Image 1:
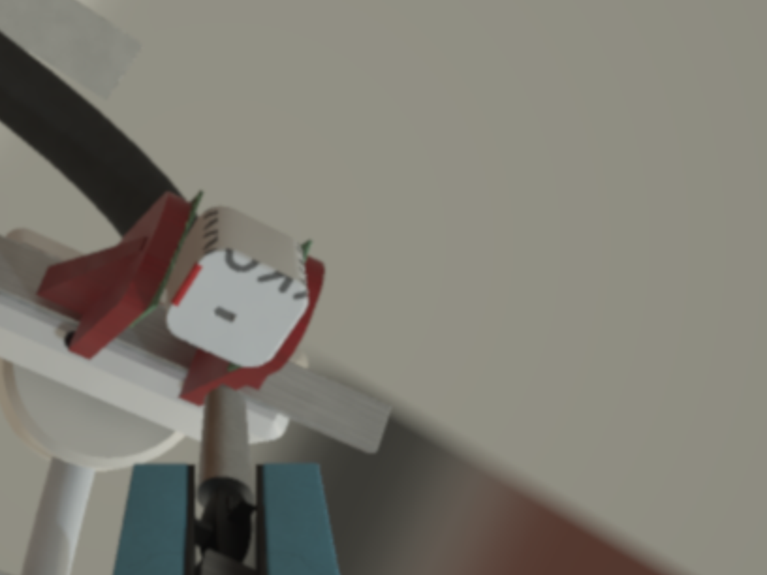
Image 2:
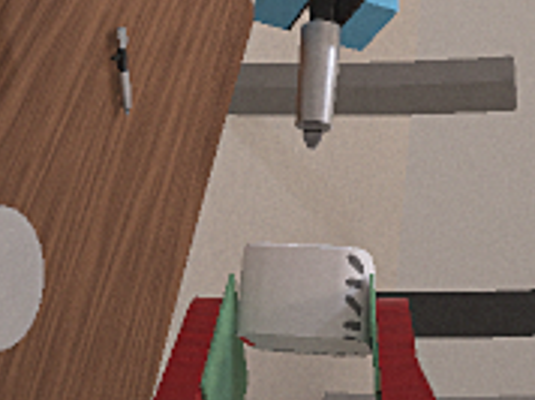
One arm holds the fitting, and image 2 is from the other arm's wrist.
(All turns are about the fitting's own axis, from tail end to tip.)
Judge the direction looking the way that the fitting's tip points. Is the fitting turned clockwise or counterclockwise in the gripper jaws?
clockwise
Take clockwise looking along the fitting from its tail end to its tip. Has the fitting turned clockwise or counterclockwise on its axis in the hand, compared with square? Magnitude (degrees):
29° clockwise
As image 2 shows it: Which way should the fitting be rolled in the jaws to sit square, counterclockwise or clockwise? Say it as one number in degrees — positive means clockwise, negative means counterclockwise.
29
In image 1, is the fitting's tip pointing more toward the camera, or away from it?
away
